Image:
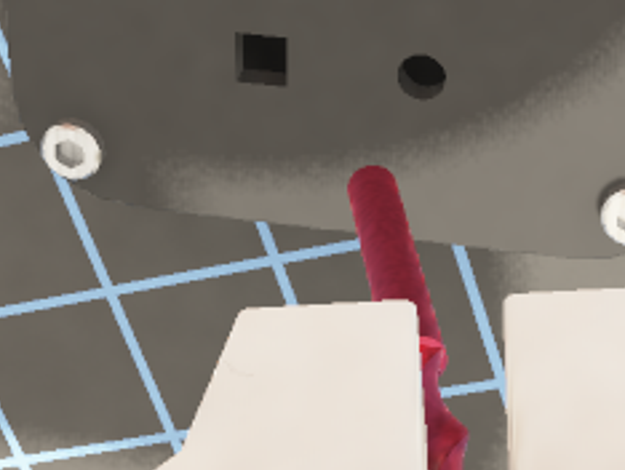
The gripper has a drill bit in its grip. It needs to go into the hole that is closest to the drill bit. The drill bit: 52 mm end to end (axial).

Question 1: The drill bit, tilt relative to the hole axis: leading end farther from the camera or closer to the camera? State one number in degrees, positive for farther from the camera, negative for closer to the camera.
7
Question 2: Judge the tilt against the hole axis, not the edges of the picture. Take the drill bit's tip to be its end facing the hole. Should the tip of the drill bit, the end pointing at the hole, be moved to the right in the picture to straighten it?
Yes
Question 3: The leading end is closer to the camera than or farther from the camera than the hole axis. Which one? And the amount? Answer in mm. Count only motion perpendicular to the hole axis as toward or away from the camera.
0.3 mm closer
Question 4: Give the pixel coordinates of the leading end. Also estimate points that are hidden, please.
(371, 185)
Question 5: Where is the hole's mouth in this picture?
(421, 77)
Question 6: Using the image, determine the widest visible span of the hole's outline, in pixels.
49
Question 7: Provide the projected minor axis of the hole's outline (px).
44
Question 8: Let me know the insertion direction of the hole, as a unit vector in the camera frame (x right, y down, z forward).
[0.16, -0.50, 0.85]
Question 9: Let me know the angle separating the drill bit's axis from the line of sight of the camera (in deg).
27
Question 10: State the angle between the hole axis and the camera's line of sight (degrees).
26
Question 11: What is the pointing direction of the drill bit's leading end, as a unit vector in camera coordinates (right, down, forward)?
[-0.14, -0.49, 0.86]
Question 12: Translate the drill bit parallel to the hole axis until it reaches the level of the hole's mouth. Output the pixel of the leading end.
(416, 71)
